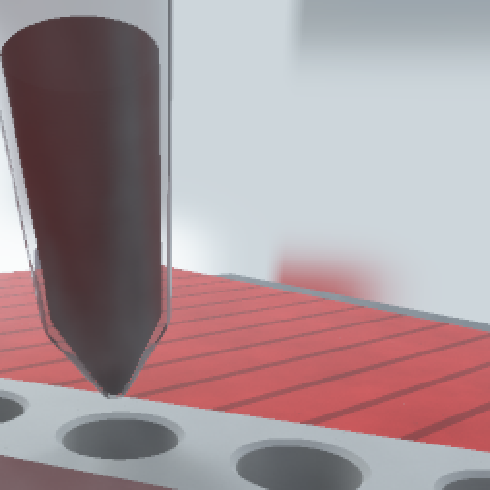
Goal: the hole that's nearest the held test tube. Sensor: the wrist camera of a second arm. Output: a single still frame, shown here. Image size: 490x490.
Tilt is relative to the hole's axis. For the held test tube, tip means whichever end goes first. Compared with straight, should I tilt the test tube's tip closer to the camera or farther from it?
Closer to the camera.
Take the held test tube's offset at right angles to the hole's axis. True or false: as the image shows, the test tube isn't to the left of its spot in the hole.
False
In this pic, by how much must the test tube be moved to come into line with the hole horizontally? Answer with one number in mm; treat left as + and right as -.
-1 mm
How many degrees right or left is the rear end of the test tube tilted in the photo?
3° left.
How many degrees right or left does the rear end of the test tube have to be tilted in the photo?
3° right.
